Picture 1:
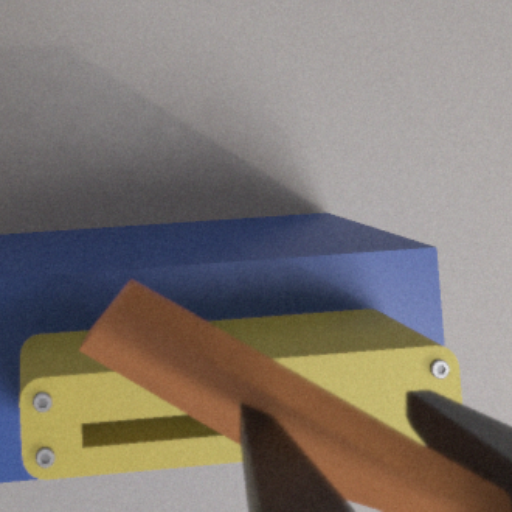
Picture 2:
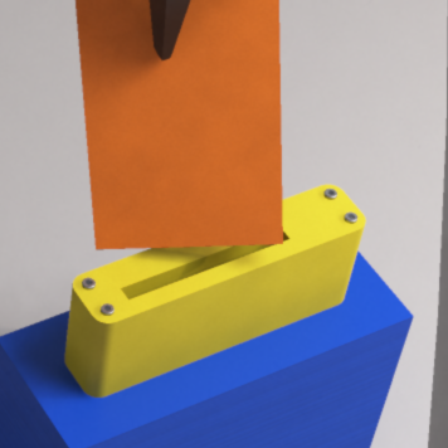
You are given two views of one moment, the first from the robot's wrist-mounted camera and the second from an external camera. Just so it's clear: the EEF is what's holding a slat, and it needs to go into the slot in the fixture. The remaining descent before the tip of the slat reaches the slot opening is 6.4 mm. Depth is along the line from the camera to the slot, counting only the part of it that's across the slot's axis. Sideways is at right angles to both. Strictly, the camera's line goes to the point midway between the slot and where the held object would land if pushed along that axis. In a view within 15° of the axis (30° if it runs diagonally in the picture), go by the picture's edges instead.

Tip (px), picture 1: (200, 411)
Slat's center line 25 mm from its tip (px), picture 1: (222, 412)
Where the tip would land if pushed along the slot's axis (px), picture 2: (186, 256)
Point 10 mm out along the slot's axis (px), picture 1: (225, 439)
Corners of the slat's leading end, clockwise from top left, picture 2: (96, 243), (282, 238), (283, 244), (95, 250)
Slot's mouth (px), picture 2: (206, 263)

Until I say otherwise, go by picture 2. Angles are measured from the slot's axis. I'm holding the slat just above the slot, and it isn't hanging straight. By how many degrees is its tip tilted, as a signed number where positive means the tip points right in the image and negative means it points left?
11°
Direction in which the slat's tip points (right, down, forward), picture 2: [0.10, 0.82, 0.56]
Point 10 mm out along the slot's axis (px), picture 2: (210, 243)

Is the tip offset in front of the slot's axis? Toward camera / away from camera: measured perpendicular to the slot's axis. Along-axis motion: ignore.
No

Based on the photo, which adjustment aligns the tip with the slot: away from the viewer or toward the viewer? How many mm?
Toward, 1.5 mm

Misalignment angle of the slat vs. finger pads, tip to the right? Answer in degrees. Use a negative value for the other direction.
0

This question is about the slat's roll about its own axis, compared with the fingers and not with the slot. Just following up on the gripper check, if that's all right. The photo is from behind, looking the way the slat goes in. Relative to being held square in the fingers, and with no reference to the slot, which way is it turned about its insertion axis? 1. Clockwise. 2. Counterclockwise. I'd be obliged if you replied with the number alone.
1
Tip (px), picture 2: (188, 244)

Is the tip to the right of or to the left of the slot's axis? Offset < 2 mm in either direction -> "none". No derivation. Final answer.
Left

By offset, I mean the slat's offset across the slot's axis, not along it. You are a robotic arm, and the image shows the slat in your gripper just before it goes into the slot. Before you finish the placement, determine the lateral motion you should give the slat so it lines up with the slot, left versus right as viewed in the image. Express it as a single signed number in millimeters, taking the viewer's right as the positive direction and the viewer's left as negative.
+7.1 mm
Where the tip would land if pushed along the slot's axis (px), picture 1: (195, 402)
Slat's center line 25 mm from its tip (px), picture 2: (185, 180)
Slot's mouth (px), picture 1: (215, 424)

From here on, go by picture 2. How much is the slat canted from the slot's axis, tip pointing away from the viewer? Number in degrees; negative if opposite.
-15

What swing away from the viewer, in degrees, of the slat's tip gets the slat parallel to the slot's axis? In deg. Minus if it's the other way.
+15

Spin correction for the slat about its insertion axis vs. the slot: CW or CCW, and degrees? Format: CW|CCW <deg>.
CCW 33

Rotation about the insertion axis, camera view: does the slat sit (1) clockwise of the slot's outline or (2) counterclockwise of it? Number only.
1

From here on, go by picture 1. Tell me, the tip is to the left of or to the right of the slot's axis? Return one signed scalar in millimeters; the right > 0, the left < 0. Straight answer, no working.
-1.4

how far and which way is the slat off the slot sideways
1.4 mm left
